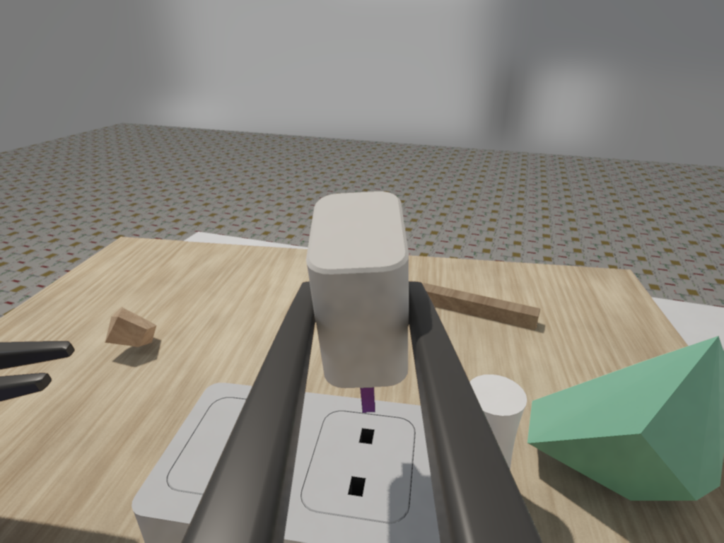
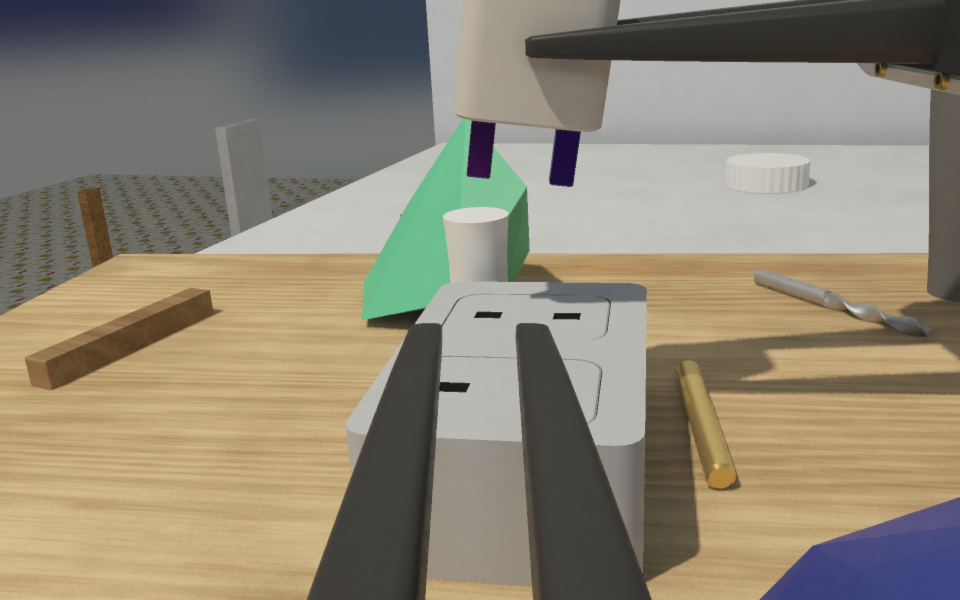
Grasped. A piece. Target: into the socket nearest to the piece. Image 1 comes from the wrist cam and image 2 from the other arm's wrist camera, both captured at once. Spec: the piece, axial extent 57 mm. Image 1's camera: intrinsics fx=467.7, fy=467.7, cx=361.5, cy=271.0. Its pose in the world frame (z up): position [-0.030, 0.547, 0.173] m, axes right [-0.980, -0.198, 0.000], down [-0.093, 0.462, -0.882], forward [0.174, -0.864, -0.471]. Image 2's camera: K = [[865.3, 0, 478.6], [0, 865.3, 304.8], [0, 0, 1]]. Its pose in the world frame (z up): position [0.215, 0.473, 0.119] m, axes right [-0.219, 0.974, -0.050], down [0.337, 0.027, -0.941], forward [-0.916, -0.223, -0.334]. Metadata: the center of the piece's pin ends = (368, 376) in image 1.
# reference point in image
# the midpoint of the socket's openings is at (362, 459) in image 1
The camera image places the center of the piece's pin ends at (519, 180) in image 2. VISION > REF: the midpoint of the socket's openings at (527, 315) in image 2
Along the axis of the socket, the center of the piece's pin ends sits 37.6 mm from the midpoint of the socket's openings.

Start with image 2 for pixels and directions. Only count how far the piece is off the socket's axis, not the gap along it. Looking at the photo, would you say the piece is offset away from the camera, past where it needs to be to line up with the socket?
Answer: Yes

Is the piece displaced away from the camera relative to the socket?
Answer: Yes

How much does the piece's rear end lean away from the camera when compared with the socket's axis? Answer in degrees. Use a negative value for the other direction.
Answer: -3

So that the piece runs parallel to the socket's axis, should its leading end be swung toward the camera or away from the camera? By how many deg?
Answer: 3 degrees toward

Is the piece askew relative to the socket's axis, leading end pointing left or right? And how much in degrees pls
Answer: 8 degrees left

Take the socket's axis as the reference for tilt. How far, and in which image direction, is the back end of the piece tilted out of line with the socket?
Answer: 8° to the right

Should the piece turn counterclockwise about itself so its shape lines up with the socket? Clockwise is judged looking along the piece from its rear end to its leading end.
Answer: No

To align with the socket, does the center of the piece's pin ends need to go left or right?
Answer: Right
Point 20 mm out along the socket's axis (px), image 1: (362, 418)
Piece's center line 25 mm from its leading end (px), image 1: (364, 319)
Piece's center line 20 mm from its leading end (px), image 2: (528, 104)
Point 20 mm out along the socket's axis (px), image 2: (524, 246)
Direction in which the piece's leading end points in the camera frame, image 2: [-0.10, 0.92, 0.39]
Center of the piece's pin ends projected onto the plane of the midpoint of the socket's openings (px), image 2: (524, 313)
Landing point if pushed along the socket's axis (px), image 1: (367, 457)
